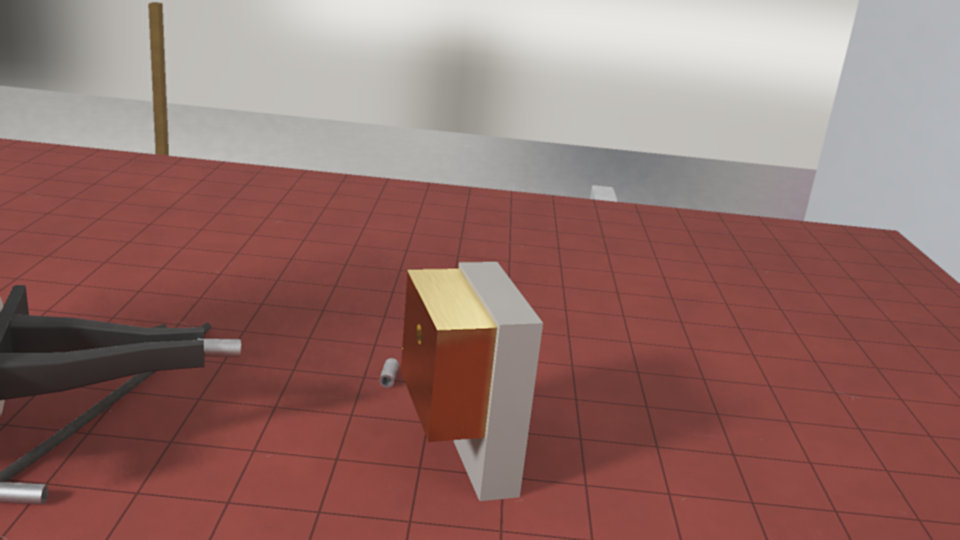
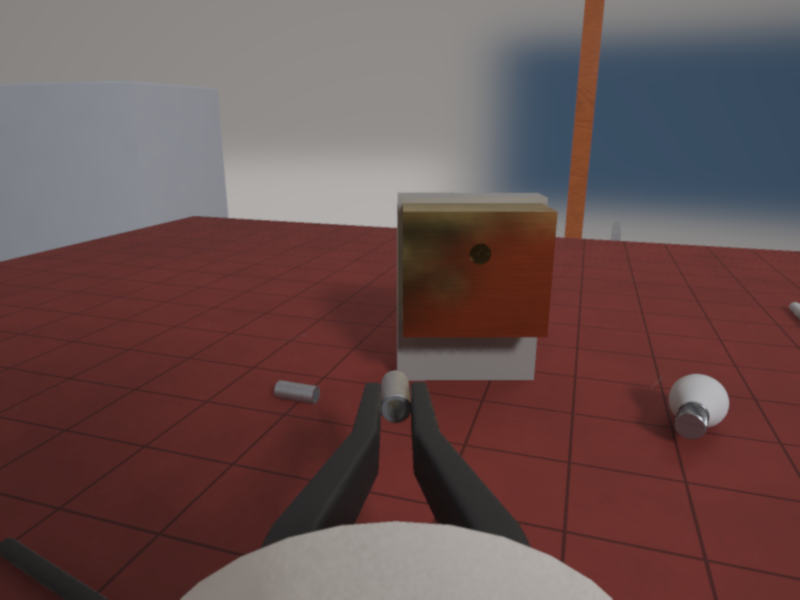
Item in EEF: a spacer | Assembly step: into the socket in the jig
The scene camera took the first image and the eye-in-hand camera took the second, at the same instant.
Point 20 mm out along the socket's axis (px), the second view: (487, 265)
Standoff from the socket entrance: 80.3 mm
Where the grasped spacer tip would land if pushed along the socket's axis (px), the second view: (395, 304)

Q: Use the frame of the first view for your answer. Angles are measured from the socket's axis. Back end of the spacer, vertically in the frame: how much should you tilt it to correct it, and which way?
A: 4°, down

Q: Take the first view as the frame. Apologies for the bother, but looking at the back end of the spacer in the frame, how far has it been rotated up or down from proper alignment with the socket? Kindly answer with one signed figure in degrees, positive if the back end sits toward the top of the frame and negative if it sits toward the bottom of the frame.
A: +4°
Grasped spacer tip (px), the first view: (239, 348)
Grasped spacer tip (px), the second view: (394, 383)
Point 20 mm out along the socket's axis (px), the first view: (376, 335)
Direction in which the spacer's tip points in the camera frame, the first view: [0.94, 0.05, 0.33]
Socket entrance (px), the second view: (480, 254)
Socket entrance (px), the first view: (419, 333)
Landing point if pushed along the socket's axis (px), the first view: (401, 341)

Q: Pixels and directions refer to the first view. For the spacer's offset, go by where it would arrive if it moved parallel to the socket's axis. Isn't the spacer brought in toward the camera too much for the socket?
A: No

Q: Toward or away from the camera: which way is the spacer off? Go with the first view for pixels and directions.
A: Away from the camera

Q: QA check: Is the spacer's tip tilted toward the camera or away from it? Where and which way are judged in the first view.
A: The tip is tilted 3° away from the camera.

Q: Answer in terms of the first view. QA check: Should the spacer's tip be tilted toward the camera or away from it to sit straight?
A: The tip should be tilted 3° toward the camera.
